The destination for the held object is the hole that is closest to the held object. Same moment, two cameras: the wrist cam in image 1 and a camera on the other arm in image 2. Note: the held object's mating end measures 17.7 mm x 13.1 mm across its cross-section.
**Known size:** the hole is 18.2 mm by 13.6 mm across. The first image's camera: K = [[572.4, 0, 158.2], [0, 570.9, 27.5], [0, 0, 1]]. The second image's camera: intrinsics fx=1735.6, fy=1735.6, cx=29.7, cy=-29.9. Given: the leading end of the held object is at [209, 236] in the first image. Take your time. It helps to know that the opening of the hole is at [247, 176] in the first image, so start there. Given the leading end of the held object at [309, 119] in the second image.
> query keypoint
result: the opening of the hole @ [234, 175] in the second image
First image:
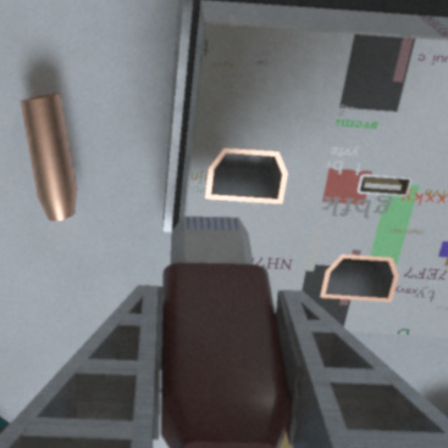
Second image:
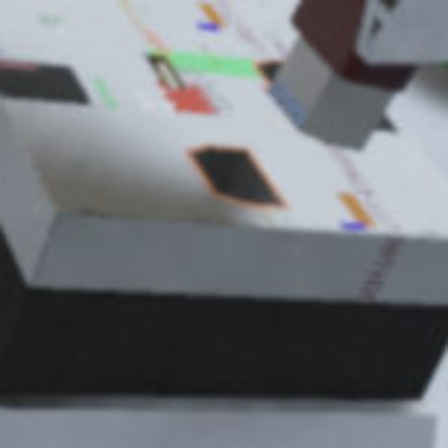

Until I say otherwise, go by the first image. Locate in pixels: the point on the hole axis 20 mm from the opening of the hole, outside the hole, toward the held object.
[258, 228]
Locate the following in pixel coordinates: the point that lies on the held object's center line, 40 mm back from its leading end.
[225, 425]
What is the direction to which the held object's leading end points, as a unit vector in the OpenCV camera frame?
[0.01, -0.48, 0.88]
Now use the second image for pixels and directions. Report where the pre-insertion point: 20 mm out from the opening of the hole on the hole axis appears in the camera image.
[270, 86]
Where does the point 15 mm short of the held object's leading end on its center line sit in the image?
[349, 49]
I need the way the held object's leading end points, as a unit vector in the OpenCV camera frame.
[-0.40, 0.85, 0.34]
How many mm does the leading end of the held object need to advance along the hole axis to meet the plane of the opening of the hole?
20.6 mm
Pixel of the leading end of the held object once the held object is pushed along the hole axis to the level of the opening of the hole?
[270, 211]
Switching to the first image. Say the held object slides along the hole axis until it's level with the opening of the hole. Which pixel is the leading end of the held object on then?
[204, 181]
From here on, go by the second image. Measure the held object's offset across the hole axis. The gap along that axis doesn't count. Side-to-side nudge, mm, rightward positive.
-8.7 mm
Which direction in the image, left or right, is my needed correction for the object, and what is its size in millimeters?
Left, 8.7 mm
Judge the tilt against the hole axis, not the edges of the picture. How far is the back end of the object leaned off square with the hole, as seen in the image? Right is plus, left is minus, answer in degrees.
6°
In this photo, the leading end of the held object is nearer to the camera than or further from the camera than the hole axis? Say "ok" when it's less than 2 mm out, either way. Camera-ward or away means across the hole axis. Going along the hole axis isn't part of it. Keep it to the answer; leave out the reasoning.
nearer
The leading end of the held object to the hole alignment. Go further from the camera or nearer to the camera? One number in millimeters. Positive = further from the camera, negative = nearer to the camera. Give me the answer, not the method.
7.3
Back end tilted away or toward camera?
away
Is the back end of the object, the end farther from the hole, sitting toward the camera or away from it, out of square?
Away from it
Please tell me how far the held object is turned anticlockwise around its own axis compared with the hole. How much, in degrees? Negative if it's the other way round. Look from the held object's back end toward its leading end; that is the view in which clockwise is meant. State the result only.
3
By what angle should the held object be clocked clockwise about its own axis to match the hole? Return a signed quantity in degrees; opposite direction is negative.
3
